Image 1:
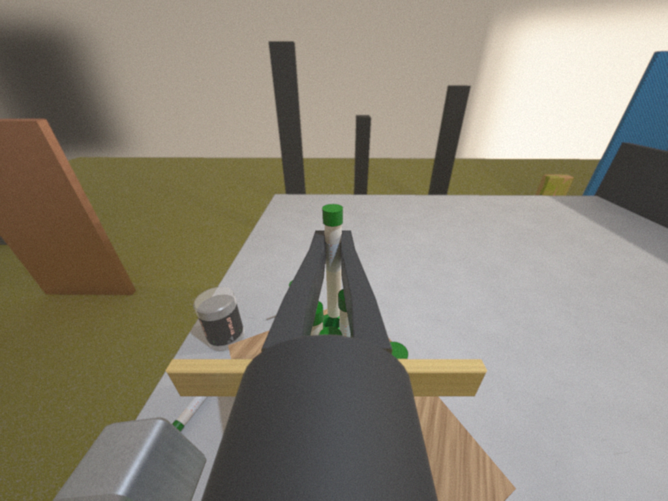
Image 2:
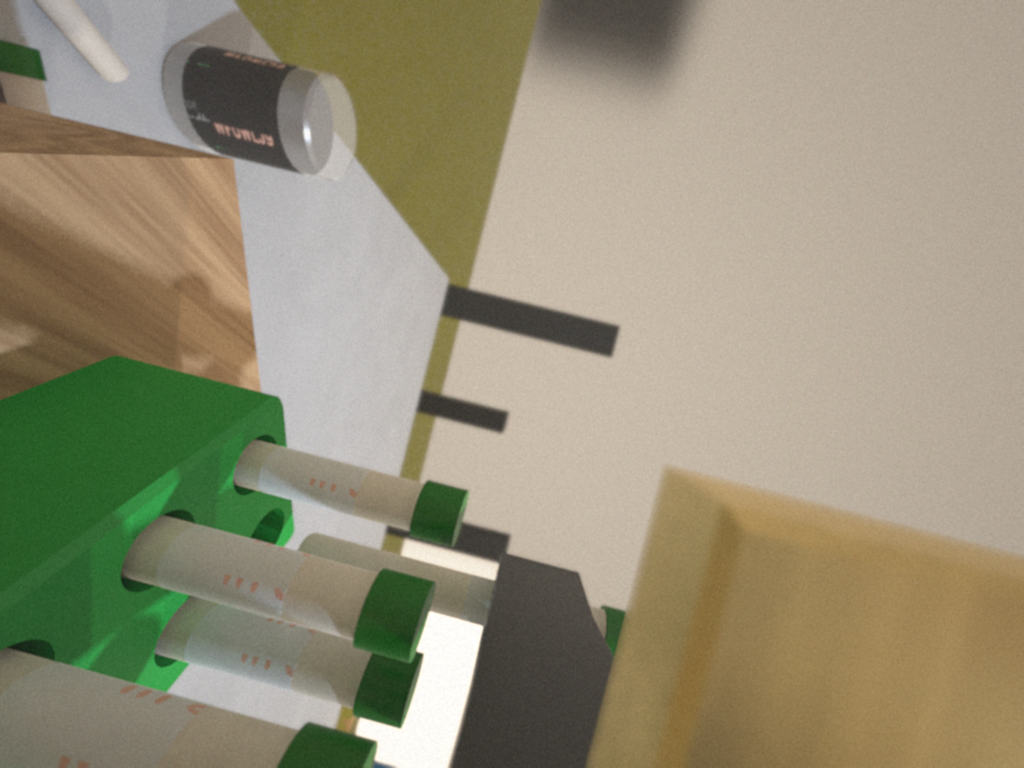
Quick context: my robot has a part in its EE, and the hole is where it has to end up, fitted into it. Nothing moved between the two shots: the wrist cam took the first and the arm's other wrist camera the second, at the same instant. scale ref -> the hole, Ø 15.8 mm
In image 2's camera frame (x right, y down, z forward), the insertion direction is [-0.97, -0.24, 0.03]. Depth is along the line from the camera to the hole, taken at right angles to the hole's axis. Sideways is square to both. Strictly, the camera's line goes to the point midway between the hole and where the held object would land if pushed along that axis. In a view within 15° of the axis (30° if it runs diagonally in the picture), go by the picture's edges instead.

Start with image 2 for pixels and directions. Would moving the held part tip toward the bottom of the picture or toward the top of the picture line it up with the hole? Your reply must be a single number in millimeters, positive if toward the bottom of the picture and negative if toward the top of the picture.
-2

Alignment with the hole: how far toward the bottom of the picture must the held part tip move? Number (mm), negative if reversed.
-2

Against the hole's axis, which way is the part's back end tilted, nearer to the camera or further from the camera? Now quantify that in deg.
0°

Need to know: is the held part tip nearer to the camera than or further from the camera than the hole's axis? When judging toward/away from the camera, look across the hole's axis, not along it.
further
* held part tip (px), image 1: [334, 313]
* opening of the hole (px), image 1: [332, 322]
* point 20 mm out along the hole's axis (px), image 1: [331, 306]
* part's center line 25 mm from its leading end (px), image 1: [333, 291]
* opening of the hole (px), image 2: [266, 535]
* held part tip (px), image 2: [304, 552]
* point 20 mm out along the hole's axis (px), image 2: [333, 553]
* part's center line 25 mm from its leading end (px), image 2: [387, 575]
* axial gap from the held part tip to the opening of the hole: 12 mm
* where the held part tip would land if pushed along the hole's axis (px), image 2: [265, 542]
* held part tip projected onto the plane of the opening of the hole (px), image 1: [334, 322]

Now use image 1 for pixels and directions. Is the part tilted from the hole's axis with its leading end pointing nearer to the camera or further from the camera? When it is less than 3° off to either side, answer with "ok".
ok
